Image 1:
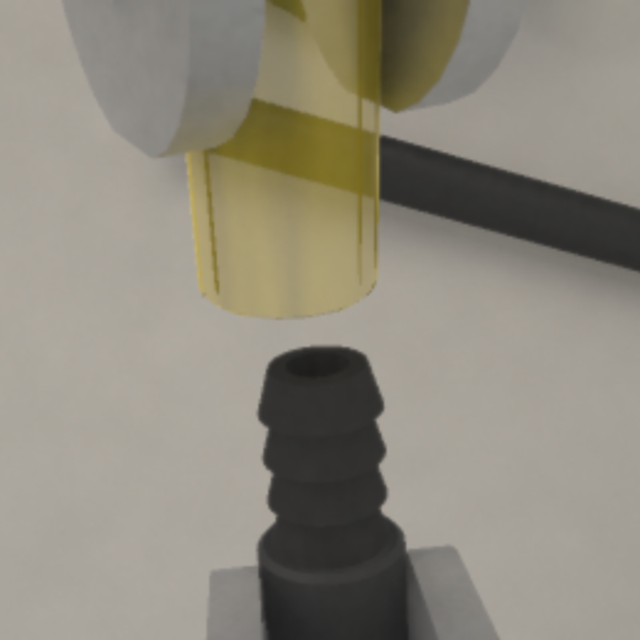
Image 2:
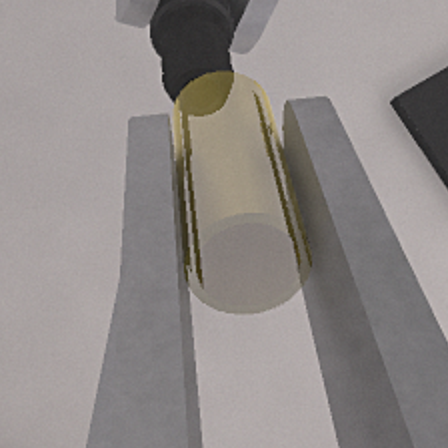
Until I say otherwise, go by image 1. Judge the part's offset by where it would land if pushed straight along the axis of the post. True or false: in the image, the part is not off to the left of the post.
False
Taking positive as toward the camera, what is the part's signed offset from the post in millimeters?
+2.0 mm
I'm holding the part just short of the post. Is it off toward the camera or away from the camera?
It's off toward the camera.
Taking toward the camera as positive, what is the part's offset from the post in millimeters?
2.0 mm
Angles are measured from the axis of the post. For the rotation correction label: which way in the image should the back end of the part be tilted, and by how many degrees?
Left, 2.6°
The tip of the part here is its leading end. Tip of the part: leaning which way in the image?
Left
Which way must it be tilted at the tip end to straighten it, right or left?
right
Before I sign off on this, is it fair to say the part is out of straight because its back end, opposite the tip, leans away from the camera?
No
